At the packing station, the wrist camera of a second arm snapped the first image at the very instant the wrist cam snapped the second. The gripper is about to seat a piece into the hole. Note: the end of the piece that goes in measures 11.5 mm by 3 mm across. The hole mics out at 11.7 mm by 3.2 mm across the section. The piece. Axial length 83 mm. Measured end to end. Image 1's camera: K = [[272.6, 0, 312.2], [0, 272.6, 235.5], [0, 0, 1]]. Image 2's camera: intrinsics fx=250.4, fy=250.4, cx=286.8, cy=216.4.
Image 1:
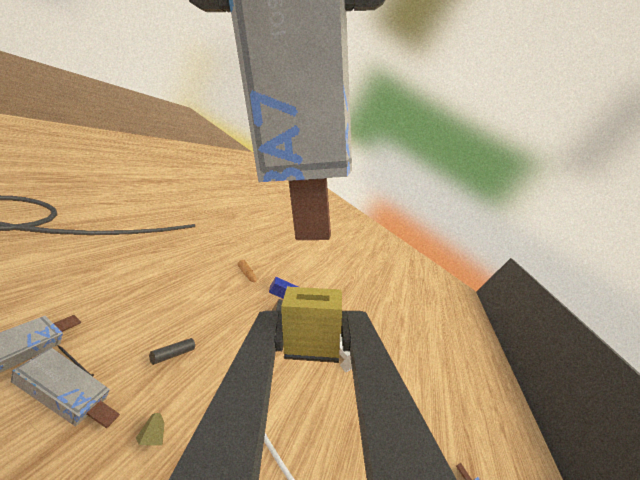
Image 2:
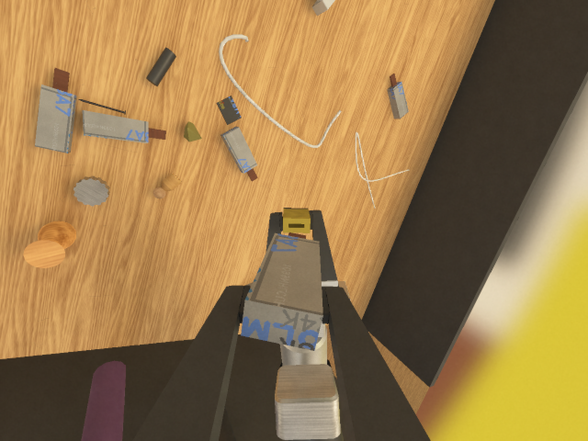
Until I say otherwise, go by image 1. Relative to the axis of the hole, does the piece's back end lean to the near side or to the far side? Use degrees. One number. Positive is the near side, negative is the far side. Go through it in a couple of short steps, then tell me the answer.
If it were straight, the piece would be seen about 66° from end-on
It's seen about 70° from end-on
Its back end leans 70 - 66 = 4° to the far side, so its tip points to the near side
So: -4
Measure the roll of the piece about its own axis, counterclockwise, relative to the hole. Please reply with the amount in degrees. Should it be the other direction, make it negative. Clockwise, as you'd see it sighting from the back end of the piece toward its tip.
-8
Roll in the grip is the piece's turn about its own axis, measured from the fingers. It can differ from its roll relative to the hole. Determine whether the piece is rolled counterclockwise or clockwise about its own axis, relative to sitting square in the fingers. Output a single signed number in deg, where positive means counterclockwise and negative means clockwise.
-8
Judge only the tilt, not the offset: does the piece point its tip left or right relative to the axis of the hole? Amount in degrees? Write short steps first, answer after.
Tip at (313, 238)
50 mm back along its center line: (296, 63)
If it were straight, that would be at (315, 59)
The difference has a component of 18.9 px left
At about 3.82 px/mm, that's 18.9 / 3.82 = 4.9 mm
Its back end leans asin(4.9 / 50) = 6° that way, so its tip points right
So: 6 degrees right
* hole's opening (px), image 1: (313, 297)
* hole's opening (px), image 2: (296, 225)
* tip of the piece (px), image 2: (297, 235)
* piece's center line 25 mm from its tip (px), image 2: (294, 252)
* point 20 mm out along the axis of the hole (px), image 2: (297, 237)
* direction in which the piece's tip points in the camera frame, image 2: [0.11, -0.30, 0.95]
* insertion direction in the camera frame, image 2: [0.00, -0.36, 0.93]
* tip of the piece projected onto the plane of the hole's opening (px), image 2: (296, 223)
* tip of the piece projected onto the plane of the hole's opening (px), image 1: (312, 293)
